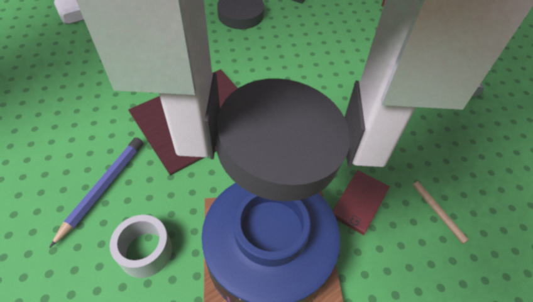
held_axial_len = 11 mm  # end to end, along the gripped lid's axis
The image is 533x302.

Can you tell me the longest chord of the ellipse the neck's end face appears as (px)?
75 px

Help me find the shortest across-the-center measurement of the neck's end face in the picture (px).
68 px

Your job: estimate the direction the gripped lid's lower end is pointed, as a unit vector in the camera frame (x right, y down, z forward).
[-0.14, 0.57, 0.81]

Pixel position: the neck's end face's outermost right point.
x=309, y=224

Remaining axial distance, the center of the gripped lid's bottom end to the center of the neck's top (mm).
70.1 mm

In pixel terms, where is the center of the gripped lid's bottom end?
x=279, y=145

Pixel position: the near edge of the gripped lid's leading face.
x=273, y=200

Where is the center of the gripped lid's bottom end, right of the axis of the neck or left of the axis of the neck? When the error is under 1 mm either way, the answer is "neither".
neither

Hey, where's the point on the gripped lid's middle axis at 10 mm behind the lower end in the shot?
x=284, y=128

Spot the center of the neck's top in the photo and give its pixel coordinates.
x=272, y=220

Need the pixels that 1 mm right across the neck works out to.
1.9

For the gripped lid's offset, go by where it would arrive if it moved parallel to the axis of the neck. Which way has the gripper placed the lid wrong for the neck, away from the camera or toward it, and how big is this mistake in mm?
Toward the camera, 2.3 mm.

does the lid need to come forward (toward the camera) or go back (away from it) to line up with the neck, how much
back, 2.3 mm

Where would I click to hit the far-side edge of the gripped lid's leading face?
x=283, y=99

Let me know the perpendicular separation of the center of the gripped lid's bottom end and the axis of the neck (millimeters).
2.3 mm
